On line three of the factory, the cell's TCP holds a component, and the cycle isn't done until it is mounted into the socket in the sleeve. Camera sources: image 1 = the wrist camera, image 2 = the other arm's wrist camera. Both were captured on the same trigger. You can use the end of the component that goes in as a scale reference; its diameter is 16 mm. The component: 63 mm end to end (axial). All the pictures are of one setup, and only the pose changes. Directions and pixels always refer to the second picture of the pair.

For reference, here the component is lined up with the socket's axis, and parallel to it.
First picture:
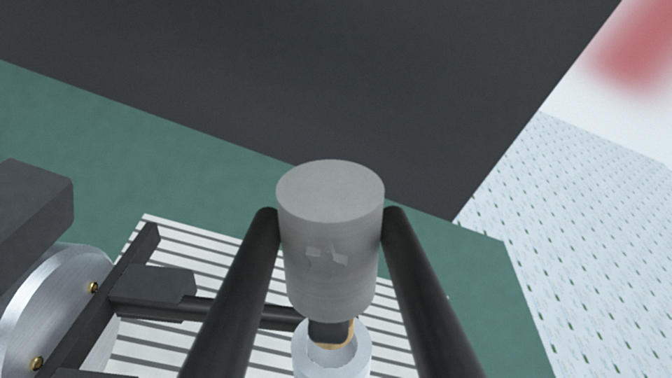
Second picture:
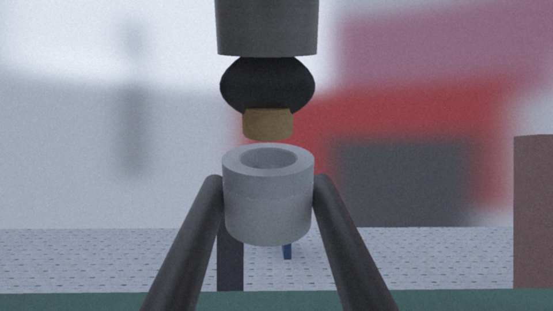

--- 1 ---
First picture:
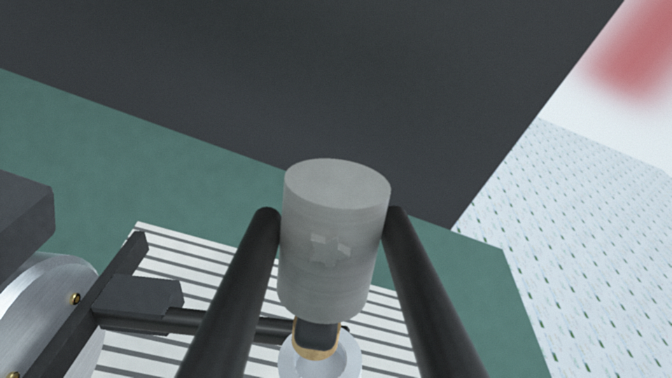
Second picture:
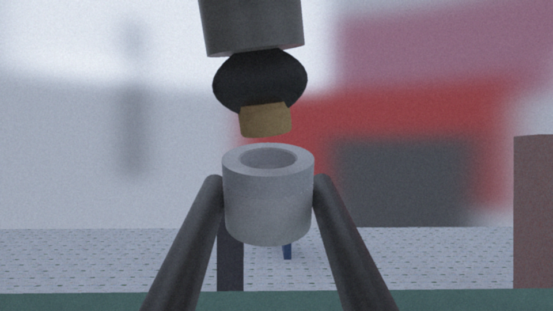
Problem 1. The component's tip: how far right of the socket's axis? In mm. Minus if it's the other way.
0

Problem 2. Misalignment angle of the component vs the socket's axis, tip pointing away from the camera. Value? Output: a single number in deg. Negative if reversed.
-7

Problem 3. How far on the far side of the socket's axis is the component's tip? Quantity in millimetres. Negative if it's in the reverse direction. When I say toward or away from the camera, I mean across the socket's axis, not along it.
-2

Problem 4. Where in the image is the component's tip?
(266, 132)

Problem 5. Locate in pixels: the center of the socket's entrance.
(268, 157)
